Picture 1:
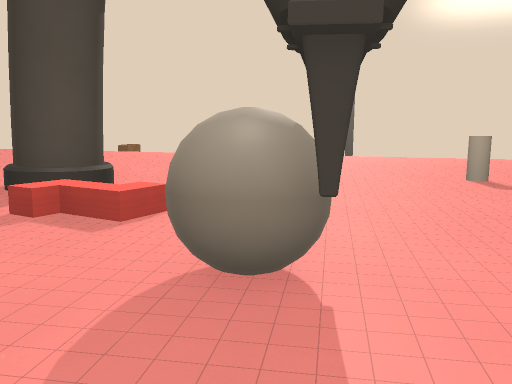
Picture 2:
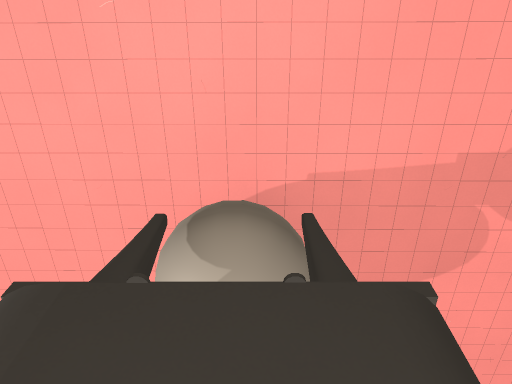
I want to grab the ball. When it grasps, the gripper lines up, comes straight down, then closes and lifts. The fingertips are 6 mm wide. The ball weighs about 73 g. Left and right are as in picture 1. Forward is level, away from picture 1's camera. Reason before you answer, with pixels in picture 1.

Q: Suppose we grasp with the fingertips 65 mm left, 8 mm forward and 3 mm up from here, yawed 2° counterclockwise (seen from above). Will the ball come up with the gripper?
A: Open fingertips: (128, 180) and (171, 167)
Their height above the table: 37 mm
Way in: clear.
Between the pads: nothing. They close 4 mm to the side of it.
Answer: No
